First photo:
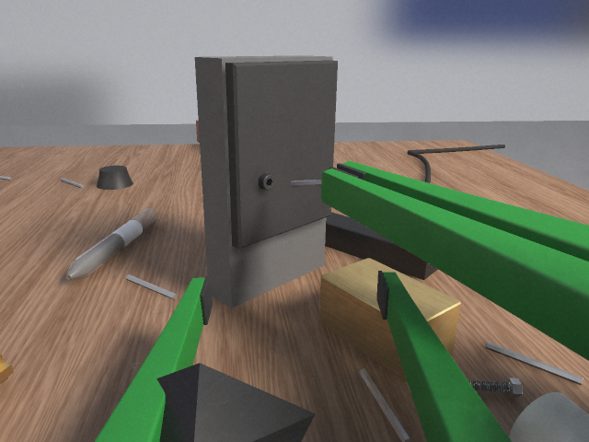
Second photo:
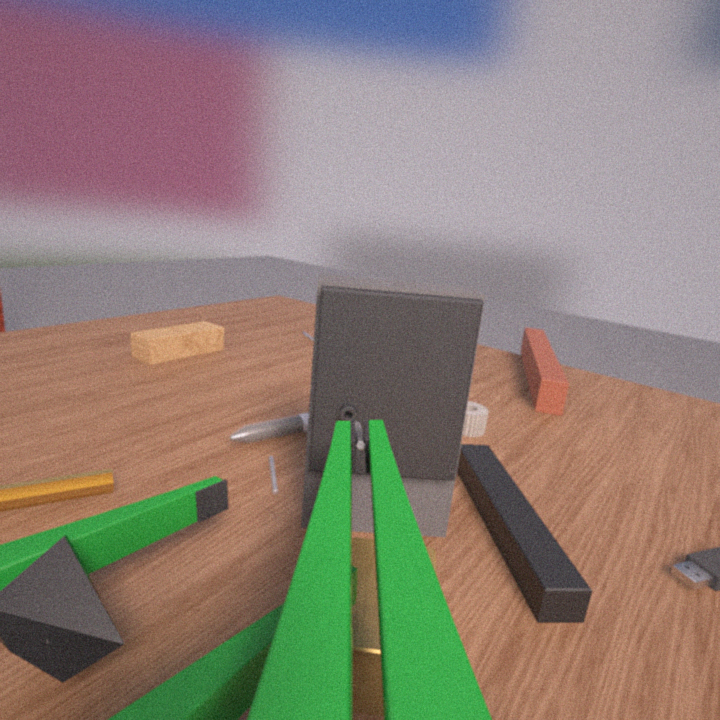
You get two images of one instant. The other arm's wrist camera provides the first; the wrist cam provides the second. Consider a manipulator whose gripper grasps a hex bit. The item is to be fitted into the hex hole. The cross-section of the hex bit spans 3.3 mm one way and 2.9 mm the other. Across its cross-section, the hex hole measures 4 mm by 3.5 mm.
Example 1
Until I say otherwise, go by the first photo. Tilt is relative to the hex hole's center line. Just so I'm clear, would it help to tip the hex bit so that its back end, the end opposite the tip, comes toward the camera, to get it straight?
No
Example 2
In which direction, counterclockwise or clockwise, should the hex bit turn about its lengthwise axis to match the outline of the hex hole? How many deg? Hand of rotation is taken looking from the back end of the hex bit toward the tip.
Unclear from this view: probably between 15.0 degrees clockwise and 19.0 degrees counterclockwise. A closer look or another angle would help.
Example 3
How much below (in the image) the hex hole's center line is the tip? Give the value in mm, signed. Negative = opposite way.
-2
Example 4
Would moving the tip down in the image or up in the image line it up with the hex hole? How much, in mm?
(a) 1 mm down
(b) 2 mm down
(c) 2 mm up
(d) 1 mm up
b
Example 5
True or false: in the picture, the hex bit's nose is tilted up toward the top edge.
False
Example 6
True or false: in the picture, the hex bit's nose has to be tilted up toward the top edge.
True
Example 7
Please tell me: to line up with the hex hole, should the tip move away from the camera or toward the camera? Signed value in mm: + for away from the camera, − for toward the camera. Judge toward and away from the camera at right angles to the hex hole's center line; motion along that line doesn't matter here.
-3
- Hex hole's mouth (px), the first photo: (269, 182)
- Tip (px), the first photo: (291, 184)
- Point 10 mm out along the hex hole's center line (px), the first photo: (283, 187)
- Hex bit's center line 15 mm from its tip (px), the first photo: (315, 183)
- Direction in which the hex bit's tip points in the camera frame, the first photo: [-0.69, -0.03, 0.72]
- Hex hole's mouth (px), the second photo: (348, 415)
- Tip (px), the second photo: (356, 424)
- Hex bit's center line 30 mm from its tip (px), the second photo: (359, 440)
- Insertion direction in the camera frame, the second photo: [-0.03, -0.30, 0.95]
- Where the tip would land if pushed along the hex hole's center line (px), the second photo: (356, 413)
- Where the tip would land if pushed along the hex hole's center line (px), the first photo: (274, 179)
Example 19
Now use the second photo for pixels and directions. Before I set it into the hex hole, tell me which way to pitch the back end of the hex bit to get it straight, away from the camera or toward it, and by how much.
Away from the camera by 14.0°
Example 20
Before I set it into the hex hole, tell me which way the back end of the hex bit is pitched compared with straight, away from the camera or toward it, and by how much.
Toward the camera by 14.0°
